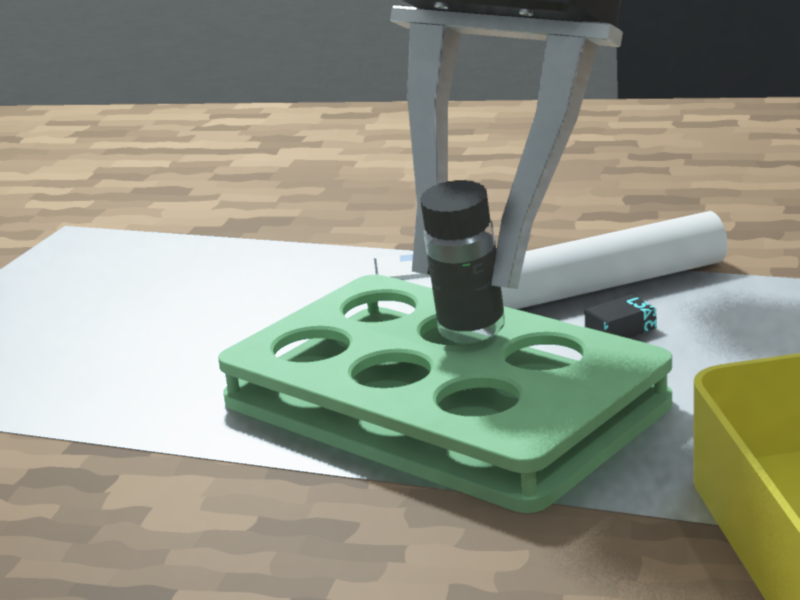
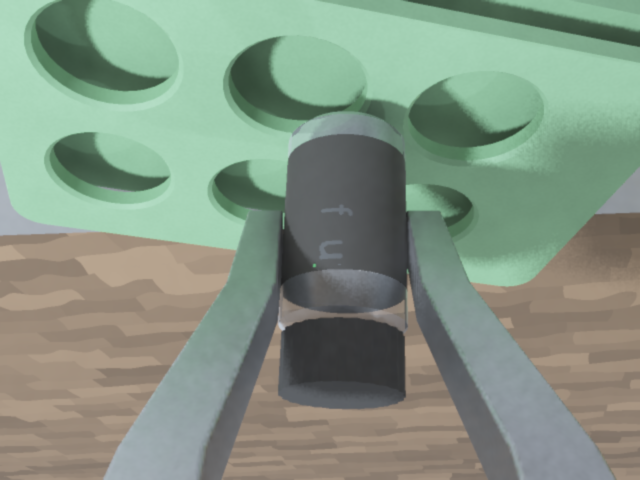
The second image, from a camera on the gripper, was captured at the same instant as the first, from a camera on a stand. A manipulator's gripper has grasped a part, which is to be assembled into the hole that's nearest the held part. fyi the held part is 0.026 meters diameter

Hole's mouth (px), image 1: [457, 326]
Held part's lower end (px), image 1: [472, 328]
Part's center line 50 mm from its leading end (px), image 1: [456, 214]
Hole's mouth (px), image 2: [297, 92]
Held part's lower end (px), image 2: [346, 138]
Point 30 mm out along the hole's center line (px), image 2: [290, 204]
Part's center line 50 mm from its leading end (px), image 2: [342, 355]
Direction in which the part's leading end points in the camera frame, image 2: [0.03, -0.91, 0.41]
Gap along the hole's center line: 5 mm
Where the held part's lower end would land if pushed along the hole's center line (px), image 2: [347, 121]
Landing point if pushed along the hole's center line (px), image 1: [473, 340]

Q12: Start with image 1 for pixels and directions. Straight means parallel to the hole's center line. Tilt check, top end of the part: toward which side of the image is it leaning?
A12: Left

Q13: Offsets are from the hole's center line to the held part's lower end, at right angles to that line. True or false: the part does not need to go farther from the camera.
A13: False

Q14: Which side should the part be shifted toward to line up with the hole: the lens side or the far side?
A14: the far side

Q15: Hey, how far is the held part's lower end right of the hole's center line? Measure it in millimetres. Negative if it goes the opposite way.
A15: 6

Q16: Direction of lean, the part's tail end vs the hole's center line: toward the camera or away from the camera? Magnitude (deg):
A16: Toward, 7°

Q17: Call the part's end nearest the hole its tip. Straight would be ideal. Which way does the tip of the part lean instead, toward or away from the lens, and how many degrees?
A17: Away from the lens, 7°
